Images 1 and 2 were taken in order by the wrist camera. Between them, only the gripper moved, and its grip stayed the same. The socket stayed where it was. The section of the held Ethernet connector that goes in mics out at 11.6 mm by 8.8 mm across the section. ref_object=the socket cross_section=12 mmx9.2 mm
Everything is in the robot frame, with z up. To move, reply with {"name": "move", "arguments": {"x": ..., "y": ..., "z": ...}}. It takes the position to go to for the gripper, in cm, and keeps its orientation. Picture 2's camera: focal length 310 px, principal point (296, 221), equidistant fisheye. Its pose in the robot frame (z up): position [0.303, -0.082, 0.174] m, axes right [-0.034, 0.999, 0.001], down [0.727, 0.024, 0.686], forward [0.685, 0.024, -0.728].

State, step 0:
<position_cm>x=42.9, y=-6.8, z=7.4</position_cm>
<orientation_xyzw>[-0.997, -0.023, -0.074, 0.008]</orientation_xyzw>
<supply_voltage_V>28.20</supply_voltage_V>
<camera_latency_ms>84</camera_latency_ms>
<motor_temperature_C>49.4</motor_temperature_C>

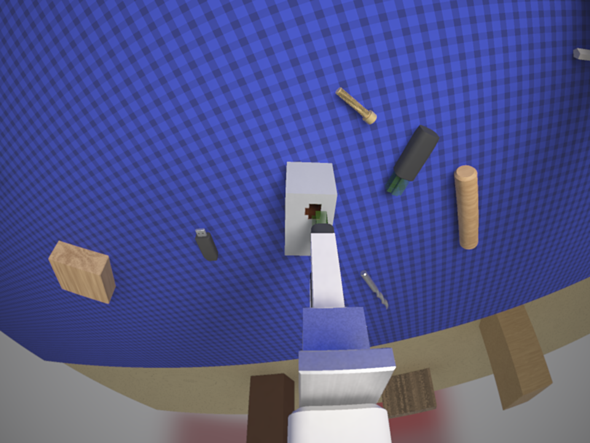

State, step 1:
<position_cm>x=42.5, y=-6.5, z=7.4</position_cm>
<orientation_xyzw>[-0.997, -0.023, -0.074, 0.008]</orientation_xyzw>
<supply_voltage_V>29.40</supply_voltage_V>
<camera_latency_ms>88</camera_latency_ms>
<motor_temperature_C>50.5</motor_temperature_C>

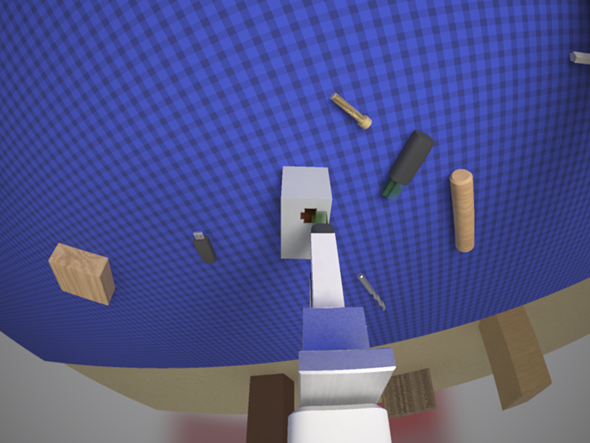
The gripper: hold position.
{"name": "move", "arguments": {"x": 42.5, "y": -6.5, "z": 7.4}}
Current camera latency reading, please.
88 ms
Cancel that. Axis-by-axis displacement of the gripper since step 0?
x=-0.4, y=0.3, z=0.0
